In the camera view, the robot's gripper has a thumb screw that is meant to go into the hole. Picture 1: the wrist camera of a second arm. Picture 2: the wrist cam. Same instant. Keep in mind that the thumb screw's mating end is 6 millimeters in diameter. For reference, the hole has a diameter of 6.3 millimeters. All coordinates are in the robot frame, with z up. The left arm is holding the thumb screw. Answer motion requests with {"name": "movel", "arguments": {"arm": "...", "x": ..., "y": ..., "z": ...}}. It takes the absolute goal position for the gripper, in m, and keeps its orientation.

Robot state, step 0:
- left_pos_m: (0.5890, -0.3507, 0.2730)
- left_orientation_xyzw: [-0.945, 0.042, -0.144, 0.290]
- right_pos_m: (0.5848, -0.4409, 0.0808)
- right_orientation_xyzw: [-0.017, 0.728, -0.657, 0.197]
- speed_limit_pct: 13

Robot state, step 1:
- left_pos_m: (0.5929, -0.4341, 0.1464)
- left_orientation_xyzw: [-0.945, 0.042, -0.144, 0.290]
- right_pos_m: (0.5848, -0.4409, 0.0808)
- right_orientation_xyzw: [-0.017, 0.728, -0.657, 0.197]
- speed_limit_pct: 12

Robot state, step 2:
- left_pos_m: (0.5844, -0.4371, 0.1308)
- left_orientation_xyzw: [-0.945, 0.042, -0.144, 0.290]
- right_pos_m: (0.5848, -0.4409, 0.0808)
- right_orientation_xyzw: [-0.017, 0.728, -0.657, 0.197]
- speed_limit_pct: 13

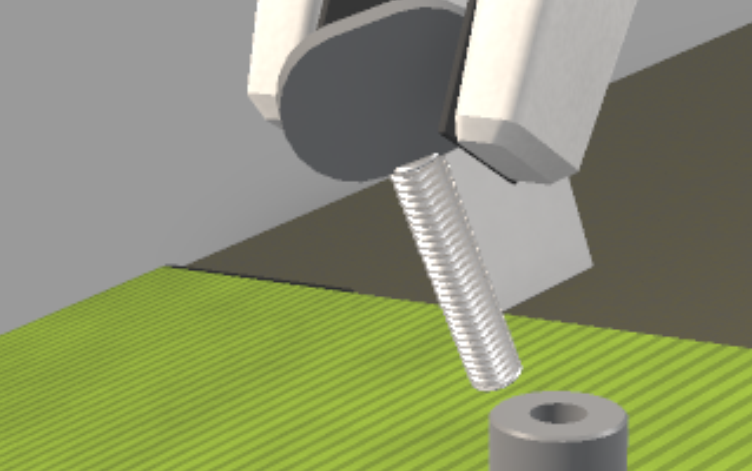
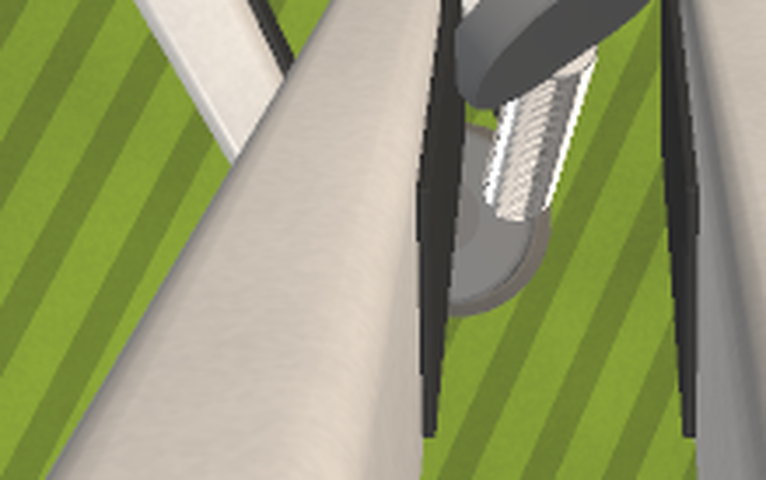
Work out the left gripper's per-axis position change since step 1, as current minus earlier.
(-0.0085, -0.0030, -0.0156)

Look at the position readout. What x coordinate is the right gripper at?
0.5848

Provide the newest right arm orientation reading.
[-0.017, 0.728, -0.657, 0.197]
